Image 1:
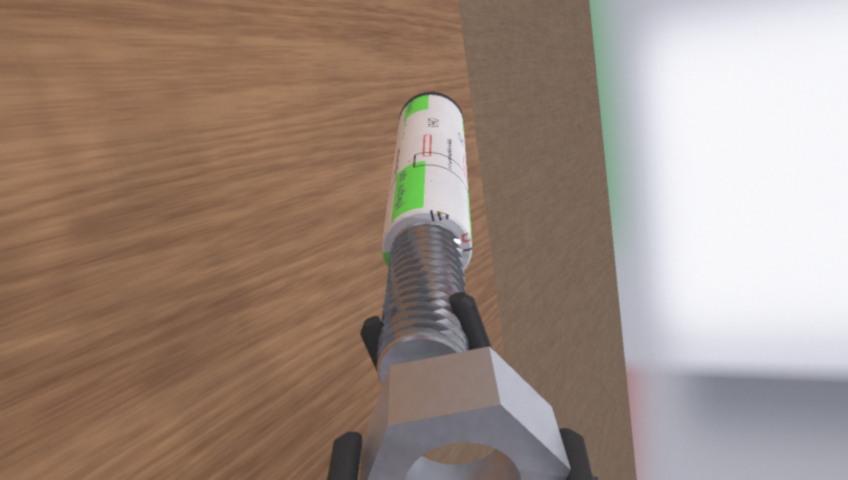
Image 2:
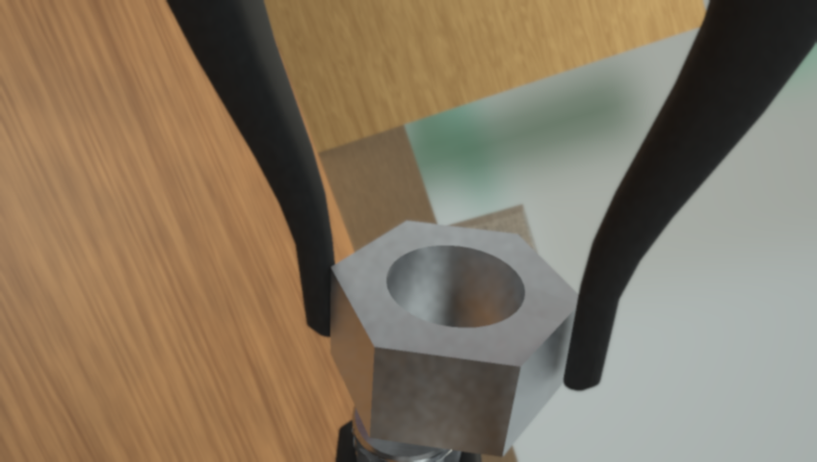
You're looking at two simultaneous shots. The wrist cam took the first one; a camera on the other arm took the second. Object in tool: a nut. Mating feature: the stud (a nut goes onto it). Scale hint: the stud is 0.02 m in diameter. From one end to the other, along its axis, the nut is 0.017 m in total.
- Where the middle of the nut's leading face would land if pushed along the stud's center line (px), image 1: (454, 375)
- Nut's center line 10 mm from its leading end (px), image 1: (459, 460)
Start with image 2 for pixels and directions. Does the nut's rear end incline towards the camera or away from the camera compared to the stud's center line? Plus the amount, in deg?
Away, 5°
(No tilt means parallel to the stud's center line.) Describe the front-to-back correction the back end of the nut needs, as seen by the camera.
Leaning toward the camera
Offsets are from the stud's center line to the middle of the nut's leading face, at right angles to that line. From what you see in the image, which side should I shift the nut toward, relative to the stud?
The left
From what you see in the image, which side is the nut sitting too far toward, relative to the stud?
The right
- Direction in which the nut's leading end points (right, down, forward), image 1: [-0.03, -0.41, 0.91]
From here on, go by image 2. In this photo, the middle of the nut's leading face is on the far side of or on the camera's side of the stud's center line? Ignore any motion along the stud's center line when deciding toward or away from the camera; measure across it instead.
Camera's side
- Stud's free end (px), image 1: (422, 373)
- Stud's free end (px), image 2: (407, 412)
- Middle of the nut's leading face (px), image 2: (444, 369)
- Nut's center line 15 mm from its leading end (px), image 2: (454, 293)
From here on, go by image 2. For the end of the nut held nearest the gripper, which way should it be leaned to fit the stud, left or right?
left
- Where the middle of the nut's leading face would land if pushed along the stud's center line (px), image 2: (443, 424)
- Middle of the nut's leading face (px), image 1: (456, 423)
